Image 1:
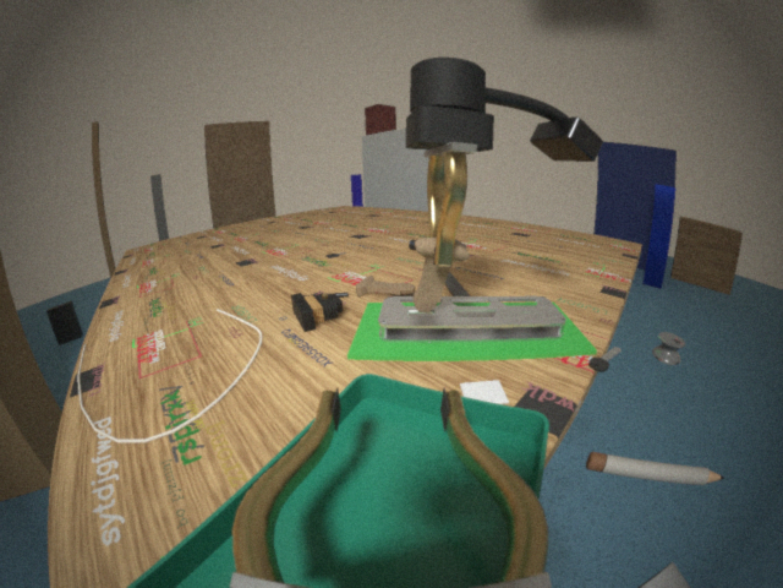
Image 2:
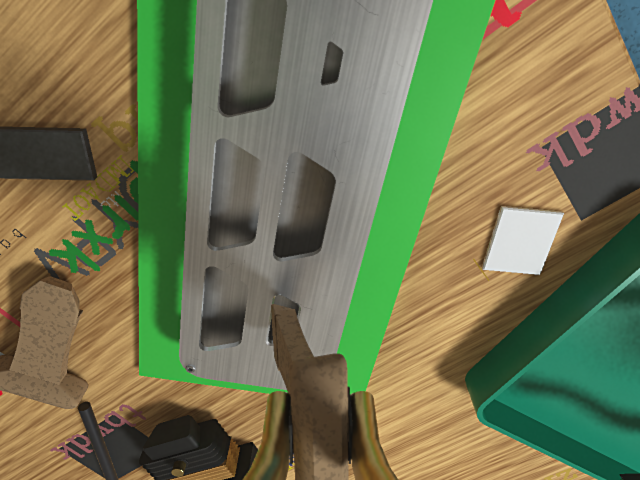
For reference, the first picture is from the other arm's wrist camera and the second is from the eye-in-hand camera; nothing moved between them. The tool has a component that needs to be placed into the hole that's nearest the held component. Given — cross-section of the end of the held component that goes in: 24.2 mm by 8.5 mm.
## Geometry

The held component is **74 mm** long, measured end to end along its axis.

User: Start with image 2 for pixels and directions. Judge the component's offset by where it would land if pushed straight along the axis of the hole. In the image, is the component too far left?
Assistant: Yes
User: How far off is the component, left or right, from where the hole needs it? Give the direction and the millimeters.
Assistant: 2 mm left
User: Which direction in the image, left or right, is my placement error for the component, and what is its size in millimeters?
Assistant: Left, 2 mm
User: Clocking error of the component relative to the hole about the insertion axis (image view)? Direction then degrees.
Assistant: CCW 10.6 deg
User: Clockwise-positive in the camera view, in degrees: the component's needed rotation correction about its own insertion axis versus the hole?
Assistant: 10.6°
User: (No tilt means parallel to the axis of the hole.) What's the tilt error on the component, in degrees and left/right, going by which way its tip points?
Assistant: 13.6° left
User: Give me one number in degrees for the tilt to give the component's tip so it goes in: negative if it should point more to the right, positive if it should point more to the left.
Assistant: -13.6°
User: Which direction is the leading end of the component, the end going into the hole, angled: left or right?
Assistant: left
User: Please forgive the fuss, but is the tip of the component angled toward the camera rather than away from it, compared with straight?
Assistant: No
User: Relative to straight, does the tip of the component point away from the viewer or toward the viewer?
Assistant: away
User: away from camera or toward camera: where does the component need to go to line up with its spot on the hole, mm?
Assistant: away from camera, 2 mm
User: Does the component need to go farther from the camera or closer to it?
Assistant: Farther from the camera, by 2 mm.
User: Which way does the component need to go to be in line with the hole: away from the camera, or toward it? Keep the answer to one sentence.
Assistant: It needs to go away from the camera.
